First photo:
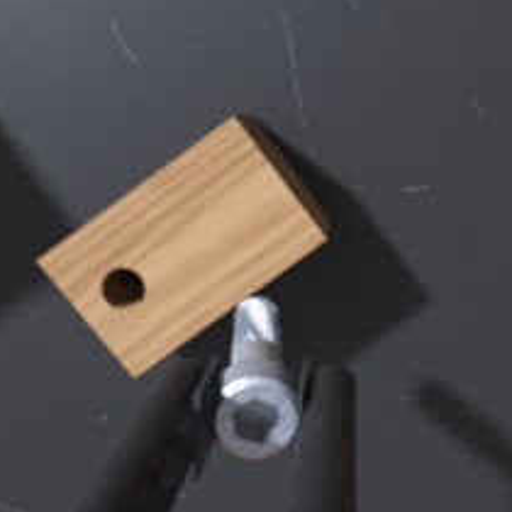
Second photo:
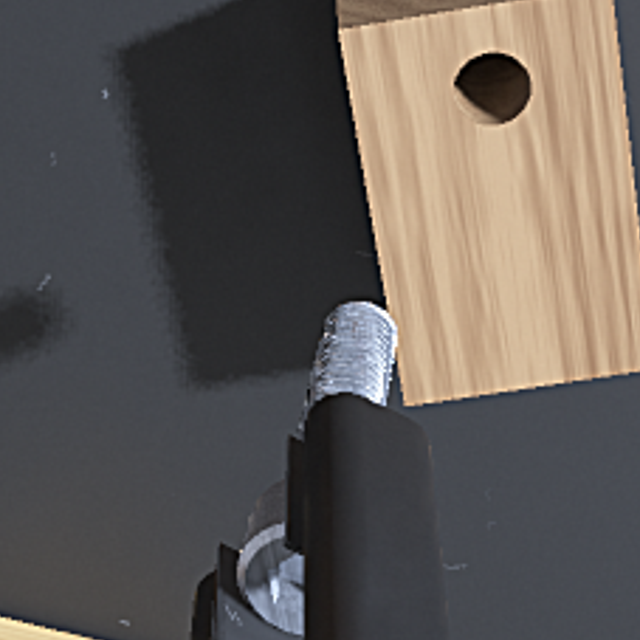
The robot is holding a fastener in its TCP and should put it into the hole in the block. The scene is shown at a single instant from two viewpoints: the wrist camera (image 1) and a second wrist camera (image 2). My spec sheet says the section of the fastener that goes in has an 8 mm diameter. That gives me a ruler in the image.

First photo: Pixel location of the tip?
(257, 317)
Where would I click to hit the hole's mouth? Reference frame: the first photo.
(123, 288)
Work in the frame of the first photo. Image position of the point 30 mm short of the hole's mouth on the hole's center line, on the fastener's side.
(76, 328)
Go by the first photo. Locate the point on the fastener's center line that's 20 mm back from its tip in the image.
(256, 358)
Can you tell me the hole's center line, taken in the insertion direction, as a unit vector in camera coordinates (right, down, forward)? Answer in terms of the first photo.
[-0.09, -0.17, 0.98]
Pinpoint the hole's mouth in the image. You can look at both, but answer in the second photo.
(492, 89)
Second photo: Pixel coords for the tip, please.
(360, 332)
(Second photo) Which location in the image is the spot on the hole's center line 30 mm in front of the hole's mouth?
(520, 205)
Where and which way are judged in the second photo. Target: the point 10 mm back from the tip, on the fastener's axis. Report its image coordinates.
(349, 382)
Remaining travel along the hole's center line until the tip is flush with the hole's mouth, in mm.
12.5 mm
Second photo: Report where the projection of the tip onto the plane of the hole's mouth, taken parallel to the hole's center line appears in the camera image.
(357, 279)
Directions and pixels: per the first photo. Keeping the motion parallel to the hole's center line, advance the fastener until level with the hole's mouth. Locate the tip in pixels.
(264, 301)
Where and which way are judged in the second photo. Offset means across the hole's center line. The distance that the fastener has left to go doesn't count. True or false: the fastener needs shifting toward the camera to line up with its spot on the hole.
True
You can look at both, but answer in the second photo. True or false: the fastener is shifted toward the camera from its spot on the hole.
False
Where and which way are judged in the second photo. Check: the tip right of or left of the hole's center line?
left
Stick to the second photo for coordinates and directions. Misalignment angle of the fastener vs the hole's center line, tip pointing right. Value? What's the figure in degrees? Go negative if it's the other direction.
8
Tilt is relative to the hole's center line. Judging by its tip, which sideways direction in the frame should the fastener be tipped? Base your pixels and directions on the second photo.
Left
